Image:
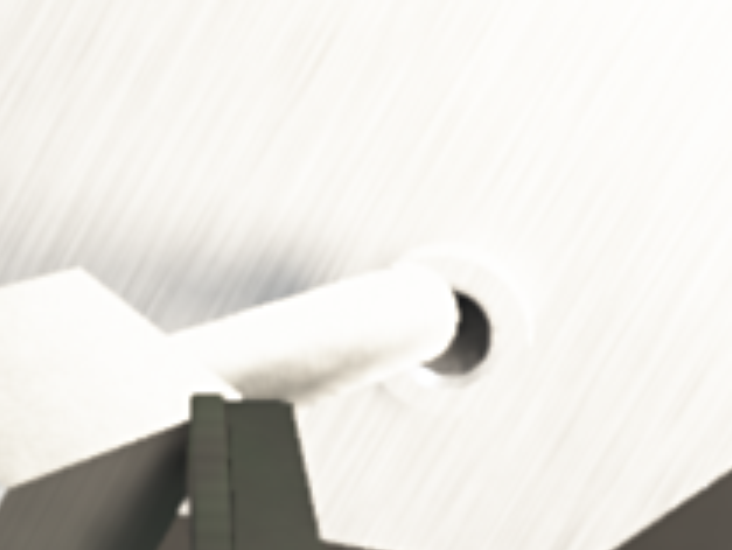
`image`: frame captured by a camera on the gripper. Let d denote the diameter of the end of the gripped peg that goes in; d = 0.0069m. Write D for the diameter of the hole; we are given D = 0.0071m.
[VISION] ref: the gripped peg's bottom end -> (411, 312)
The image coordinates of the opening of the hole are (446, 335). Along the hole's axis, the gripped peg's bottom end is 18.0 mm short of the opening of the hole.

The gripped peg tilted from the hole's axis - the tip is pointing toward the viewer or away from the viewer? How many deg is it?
Away, 1°

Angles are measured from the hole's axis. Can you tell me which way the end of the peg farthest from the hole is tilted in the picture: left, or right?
Left

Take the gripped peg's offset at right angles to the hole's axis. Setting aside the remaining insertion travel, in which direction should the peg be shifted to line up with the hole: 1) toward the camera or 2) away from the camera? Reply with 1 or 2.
2

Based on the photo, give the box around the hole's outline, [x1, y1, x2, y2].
[401, 291, 491, 379]

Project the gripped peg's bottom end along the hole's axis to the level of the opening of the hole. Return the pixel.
(439, 244)
